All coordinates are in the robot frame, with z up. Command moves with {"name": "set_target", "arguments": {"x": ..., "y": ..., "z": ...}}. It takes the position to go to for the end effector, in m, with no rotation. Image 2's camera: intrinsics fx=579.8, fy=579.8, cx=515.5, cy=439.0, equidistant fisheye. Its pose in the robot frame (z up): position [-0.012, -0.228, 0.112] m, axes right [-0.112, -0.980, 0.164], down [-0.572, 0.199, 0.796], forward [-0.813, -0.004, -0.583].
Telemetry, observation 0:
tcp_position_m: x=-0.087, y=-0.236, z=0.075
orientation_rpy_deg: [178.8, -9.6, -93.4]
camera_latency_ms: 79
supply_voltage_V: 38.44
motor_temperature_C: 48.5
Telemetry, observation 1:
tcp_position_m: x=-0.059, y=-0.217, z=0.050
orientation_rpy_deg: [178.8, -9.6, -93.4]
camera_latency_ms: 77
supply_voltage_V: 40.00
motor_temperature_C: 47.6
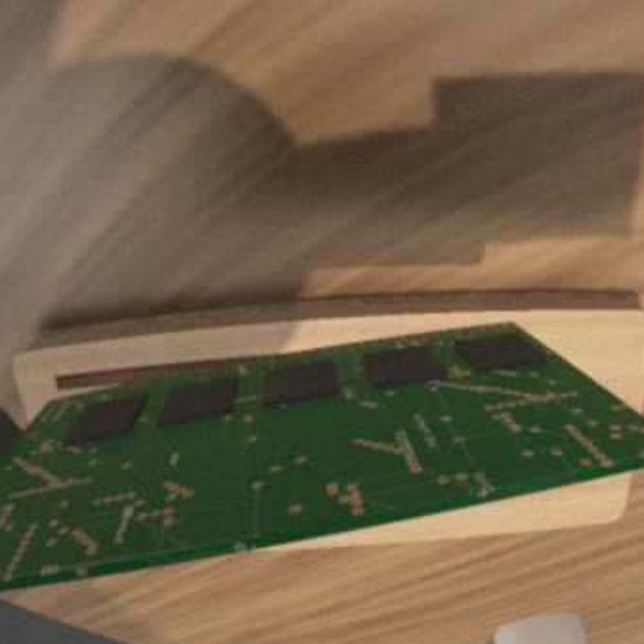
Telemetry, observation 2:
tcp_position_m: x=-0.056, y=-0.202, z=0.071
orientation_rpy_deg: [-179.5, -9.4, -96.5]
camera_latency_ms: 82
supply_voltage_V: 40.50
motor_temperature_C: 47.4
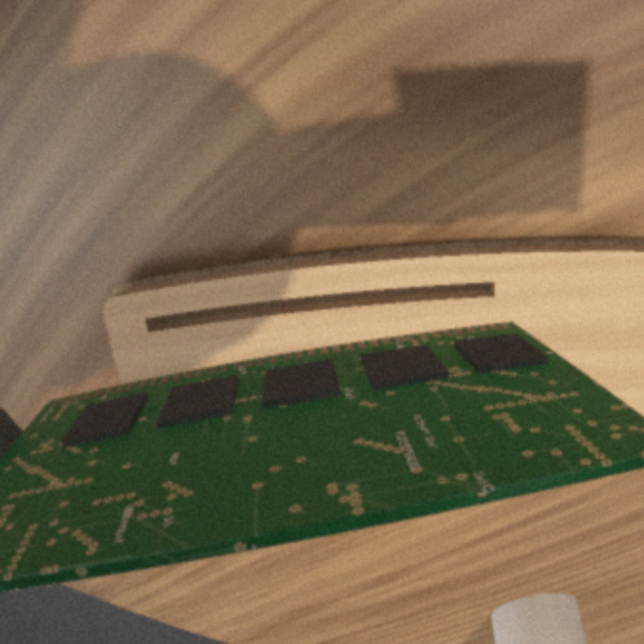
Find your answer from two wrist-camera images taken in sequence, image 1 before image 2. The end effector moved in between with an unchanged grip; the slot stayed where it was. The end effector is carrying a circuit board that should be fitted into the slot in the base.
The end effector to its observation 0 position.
{"name": "set_target", "arguments": {"x": -0.087, "y": -0.236, "z": 0.075}}
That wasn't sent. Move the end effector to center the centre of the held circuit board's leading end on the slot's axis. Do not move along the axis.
{"name": "set_target", "arguments": {"x": -0.058, "y": -0.202, "z": 0.072}}
